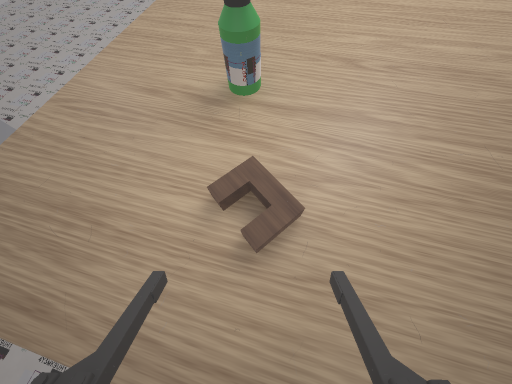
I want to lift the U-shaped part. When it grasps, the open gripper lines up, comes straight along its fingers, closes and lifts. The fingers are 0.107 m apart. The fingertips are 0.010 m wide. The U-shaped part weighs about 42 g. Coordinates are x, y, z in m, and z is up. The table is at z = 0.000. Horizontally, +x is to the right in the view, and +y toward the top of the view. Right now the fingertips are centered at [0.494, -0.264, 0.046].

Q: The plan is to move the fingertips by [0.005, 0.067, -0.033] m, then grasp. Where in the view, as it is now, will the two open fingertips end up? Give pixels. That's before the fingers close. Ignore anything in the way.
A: [202, 201] and [312, 200]

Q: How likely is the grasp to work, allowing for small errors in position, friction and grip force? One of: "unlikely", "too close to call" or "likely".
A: too close to call

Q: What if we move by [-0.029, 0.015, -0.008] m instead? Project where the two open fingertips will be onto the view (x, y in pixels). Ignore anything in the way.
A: [137, 253] and [282, 253]
